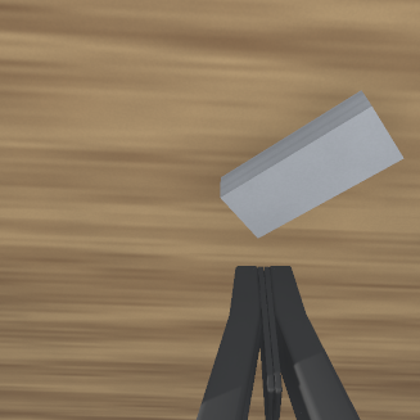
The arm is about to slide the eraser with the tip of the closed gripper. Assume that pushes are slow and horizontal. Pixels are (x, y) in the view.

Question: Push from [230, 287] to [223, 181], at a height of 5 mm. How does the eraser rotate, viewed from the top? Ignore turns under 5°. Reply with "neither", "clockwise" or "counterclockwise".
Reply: clockwise
